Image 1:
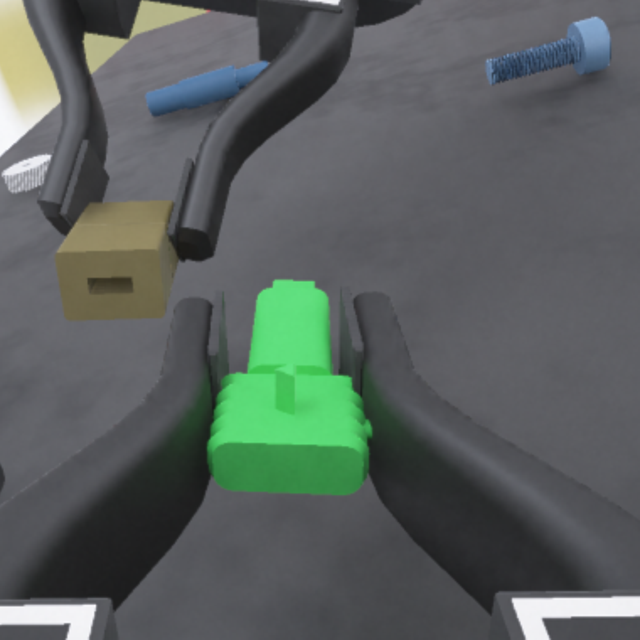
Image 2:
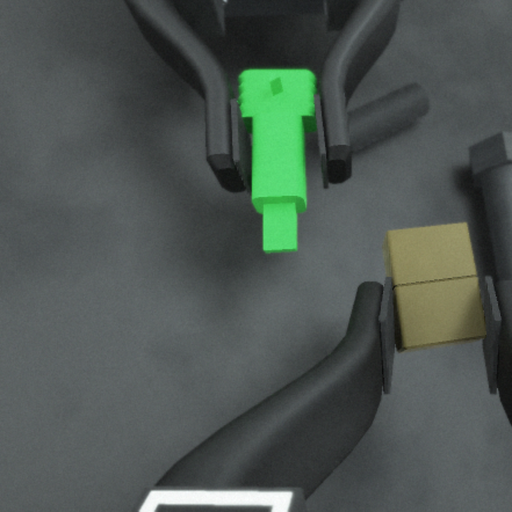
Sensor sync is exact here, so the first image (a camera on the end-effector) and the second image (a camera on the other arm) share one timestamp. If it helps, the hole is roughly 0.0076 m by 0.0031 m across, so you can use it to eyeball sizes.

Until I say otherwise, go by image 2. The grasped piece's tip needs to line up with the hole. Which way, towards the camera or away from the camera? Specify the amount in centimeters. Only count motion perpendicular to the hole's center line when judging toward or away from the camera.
Away, 0.1 cm
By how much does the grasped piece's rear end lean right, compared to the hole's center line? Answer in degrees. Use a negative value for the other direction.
3
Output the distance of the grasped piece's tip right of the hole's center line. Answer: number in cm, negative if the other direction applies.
-3.1
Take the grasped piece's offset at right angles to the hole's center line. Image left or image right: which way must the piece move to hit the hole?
Image right
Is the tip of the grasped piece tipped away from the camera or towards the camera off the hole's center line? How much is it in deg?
Towards, 1 degree
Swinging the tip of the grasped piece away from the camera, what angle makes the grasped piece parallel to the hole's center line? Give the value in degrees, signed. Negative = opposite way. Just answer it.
1
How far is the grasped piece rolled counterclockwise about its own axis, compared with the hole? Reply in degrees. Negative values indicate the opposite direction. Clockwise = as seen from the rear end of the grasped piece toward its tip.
-1
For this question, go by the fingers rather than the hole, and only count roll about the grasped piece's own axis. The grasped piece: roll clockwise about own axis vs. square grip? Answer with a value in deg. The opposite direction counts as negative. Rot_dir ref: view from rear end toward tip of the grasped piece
1
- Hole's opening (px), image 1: (110, 285)
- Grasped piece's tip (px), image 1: (293, 286)
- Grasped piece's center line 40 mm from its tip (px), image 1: (287, 451)
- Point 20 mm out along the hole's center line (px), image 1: (82, 350)
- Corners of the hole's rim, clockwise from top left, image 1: (87, 278), (131, 276), (133, 293), (89, 294)
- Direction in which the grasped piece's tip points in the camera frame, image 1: [0.08, -0.40, 0.91]
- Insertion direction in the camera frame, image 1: [0.02, -0.39, 0.92]
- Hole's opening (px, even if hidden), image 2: (422, 235)
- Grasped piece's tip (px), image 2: (280, 250)
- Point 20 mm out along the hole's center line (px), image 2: (409, 153)
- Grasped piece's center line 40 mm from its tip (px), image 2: (278, 89)
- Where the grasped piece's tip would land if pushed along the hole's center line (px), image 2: (280, 252)
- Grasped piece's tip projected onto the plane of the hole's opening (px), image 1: (293, 285)
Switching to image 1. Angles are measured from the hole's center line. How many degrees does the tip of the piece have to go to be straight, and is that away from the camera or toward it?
2°, away from the camera
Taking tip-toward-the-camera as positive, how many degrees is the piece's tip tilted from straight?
2 degrees
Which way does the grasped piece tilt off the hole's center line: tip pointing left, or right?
Right
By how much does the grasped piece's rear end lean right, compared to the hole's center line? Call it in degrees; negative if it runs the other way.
-3
